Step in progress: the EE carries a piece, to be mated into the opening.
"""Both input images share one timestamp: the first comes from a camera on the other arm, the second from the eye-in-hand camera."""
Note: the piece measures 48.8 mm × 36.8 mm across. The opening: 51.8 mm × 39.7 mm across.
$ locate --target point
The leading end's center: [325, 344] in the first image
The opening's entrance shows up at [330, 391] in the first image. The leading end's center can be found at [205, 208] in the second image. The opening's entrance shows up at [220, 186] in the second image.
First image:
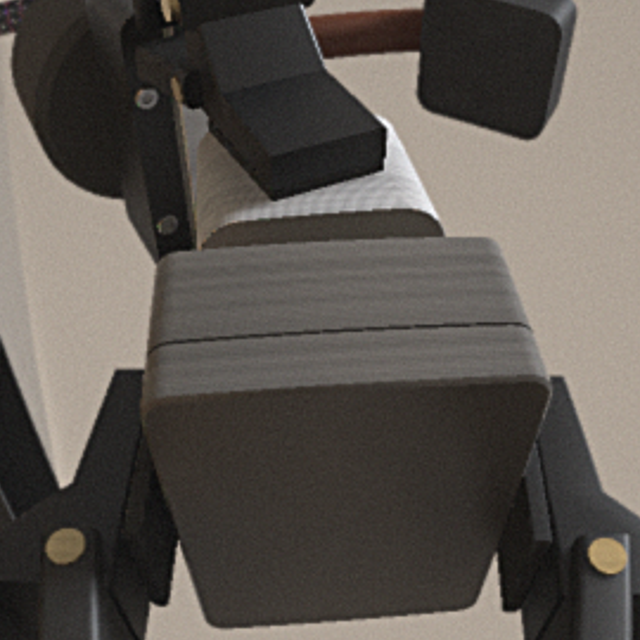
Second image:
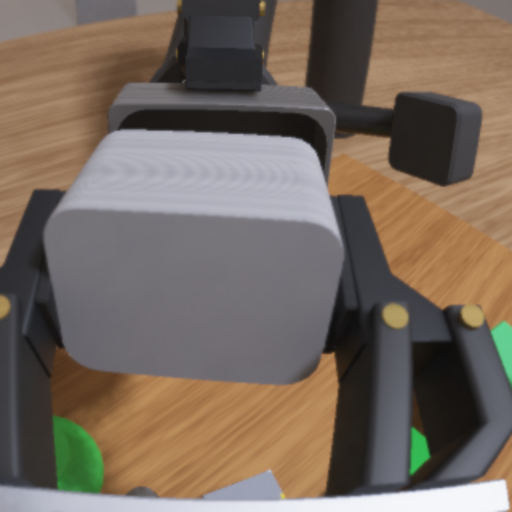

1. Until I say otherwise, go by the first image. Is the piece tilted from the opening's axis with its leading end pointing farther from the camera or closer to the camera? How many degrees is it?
4 deg closer
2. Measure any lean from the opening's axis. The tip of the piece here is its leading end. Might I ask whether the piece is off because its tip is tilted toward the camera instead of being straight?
Yes
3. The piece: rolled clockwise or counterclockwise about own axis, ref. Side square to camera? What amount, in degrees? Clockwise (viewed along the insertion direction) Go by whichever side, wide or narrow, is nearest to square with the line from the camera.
8 deg counterclockwise
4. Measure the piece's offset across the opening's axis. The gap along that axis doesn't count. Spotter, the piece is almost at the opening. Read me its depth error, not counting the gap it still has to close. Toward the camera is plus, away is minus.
-3.8 mm
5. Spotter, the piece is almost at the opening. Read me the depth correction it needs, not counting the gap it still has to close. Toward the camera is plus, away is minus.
+3.8 mm
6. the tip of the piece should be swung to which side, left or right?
left
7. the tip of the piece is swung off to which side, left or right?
right
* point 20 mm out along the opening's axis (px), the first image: [320, 299]
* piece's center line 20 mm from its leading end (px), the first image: [310, 273]
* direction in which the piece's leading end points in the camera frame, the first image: [0.14, 0.76, -0.63]
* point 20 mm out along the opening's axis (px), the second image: [223, 223]
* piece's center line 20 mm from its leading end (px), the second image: [197, 257]
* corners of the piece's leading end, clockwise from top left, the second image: [94, 129], [322, 139], [302, 280], [106, 267]
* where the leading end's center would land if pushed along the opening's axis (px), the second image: [205, 185]
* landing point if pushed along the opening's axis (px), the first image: [332, 407]
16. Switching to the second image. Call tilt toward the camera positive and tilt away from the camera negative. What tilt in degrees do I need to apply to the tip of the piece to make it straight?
-3°
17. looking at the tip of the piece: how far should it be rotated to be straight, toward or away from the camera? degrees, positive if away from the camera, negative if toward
+3°
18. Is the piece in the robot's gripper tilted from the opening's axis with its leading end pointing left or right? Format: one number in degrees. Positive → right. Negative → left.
5
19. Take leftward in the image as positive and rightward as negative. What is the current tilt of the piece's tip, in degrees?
-5°
